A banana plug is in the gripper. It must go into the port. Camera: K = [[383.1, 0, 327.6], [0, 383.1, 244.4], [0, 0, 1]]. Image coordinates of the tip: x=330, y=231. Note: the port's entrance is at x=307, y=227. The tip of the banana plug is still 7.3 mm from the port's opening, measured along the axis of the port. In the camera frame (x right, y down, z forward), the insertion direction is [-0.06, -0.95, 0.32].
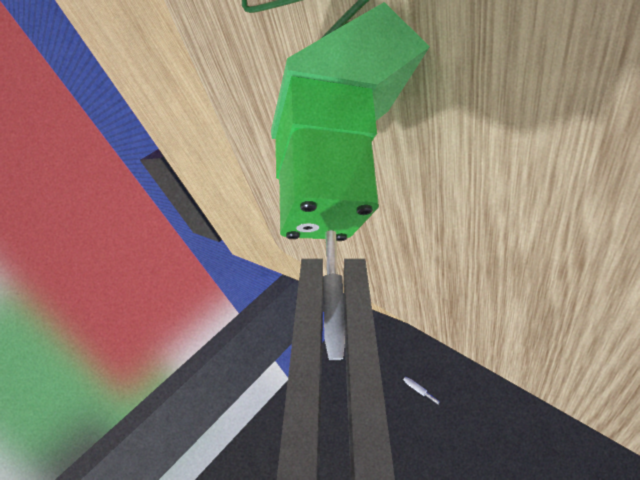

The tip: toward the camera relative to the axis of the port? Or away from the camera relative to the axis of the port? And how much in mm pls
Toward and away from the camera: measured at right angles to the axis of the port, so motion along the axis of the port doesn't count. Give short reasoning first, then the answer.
Tip at x=330, y=231, port at x=307, y=227
Gap along the axis ≈ 7.3 mm
Pushed straight in, it lands at x=329, y=213
Its miss has a component of 13.2 px toward the camera
Scale that way ≈ 0.94 px/mm
Offset = 13.2 / 0.94 = 14.0 mm
So: 14.0 mm toward

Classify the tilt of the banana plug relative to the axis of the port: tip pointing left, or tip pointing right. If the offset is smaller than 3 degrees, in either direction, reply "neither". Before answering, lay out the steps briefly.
Tip at x=330, y=231
30 mm back along its center line: x=333, y=309
If it were straight, that would be at x=335, y=310
The difference has a component of 1.8 px left
At about 2.82 px/mm, that's 1.8 / 2.82 = 0.6 mm
Its back end leans asin(0.6 / 30) = 1° that way, so its tip points right
So: neither

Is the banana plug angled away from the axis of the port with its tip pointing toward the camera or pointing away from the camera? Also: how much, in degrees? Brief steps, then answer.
If it were straight, the banana plug would be seen about 69° from end-on
It's seen about 67° from end-on
Its back end leans 69 - 67 = 2° toward the camera, so its tip points away from the camera
So: 2 degrees away

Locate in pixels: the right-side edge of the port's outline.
x=312, y=227

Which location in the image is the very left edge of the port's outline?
x=302, y=228

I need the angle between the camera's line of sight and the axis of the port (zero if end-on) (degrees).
69

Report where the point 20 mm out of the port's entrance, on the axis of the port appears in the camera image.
x=309, y=274

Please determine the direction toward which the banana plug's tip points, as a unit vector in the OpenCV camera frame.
[-0.04, -0.93, 0.35]

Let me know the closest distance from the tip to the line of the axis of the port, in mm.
16.6
